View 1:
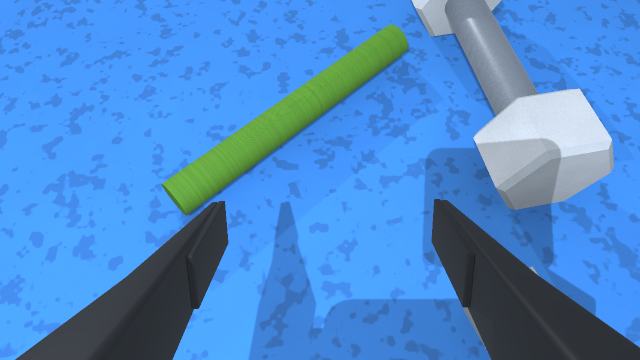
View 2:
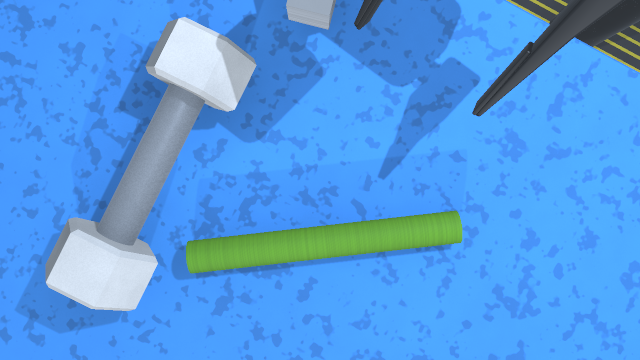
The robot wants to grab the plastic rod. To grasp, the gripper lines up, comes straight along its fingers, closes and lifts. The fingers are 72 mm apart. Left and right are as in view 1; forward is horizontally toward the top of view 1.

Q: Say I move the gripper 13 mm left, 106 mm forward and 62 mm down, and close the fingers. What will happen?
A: It slips out of the fingers as they lift.

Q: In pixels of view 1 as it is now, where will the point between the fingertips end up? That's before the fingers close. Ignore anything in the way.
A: (304, 105)

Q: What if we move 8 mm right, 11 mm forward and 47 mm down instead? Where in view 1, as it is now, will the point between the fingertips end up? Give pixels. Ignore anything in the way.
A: (346, 247)

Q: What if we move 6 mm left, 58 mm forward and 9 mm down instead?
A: (314, 110)

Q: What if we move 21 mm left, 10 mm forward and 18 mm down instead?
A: (275, 219)

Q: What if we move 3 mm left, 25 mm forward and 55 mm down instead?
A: (323, 225)

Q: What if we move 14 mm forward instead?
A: (328, 186)

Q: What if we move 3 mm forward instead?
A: (329, 212)

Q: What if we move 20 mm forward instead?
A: (328, 172)

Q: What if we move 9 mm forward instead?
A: (329, 199)
